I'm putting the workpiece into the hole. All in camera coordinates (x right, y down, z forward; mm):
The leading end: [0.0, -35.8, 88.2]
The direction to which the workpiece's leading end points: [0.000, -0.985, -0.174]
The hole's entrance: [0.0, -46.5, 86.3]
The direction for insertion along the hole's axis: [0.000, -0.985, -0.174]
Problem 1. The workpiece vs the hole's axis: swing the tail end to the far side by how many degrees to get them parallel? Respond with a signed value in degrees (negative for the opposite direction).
0

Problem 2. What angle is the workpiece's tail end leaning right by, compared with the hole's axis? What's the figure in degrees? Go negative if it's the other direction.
0

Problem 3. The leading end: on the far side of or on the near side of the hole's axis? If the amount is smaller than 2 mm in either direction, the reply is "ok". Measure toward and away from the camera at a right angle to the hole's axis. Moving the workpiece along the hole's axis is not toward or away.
ok
